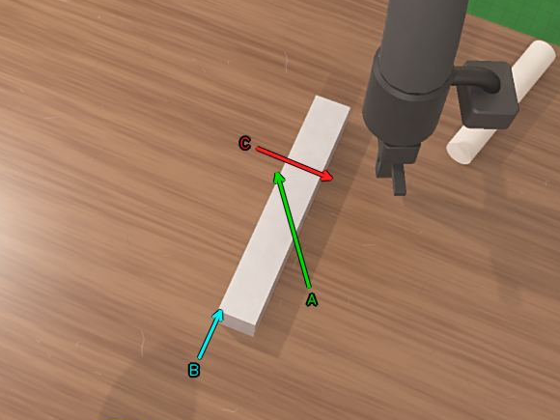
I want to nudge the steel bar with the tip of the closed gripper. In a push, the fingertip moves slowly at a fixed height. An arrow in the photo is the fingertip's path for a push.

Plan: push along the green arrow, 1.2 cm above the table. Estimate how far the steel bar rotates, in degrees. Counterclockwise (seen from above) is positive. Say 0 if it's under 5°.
0
